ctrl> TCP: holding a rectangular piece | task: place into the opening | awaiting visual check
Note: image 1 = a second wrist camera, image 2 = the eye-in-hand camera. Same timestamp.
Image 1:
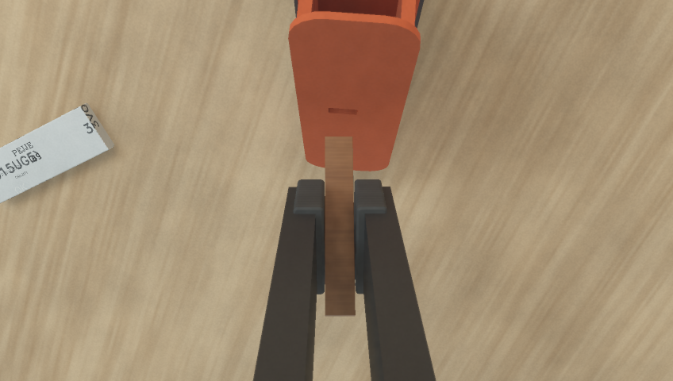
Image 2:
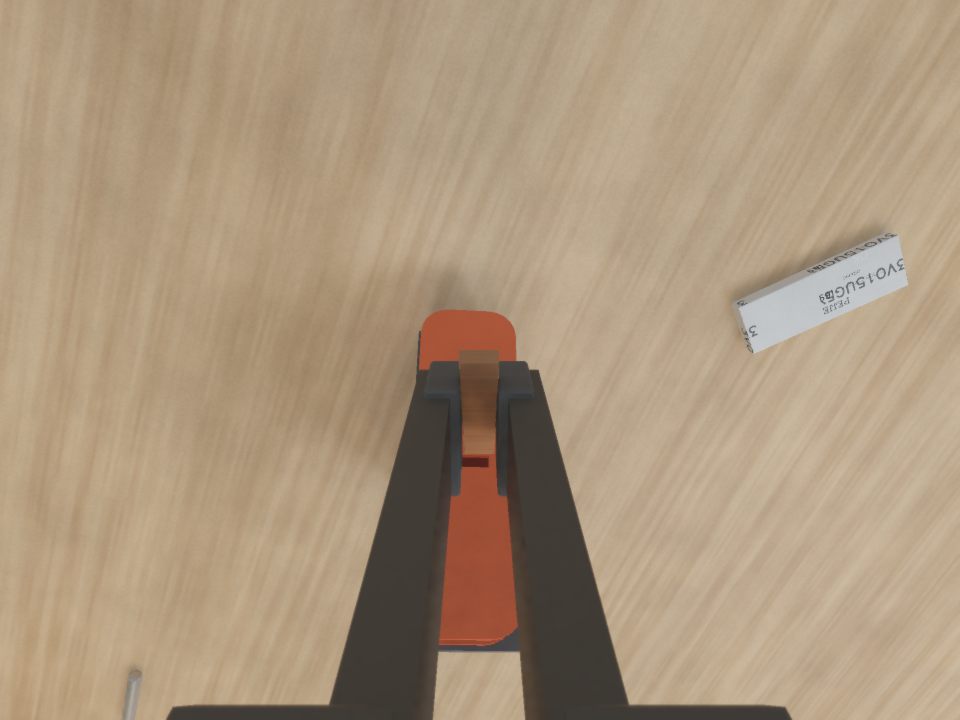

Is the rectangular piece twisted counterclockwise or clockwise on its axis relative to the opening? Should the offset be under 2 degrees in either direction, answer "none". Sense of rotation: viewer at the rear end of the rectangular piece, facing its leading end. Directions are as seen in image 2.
none

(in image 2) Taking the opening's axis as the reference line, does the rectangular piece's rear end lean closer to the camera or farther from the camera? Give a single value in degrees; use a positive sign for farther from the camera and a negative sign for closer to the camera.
-1

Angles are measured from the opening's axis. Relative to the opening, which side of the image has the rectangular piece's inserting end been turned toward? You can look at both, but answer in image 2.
Right

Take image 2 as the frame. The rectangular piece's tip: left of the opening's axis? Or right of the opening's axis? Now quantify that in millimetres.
0.4 mm right

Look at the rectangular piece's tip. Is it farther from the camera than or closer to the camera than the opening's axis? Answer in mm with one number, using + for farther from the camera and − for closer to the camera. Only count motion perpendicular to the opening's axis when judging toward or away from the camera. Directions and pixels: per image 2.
0.7
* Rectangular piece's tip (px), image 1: (338, 138)
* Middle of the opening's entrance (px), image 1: (342, 111)
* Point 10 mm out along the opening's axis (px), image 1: (340, 144)
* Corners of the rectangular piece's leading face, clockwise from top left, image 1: (325, 136), (352, 136), (352, 140), (325, 140)
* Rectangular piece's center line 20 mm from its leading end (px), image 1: (339, 207)
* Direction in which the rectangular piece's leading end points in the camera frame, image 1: [-0.01, -0.96, 0.30]
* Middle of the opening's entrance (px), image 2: (474, 461)
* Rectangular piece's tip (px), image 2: (479, 448)
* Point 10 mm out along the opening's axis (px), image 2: (477, 447)
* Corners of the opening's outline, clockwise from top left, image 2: (460, 454), (489, 455), (489, 467), (459, 466)
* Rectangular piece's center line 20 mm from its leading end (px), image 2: (479, 417)
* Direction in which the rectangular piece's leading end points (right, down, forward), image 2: [0.00, 0.49, 0.87]
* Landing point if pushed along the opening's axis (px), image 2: (476, 459)
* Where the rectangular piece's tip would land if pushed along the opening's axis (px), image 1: (341, 112)
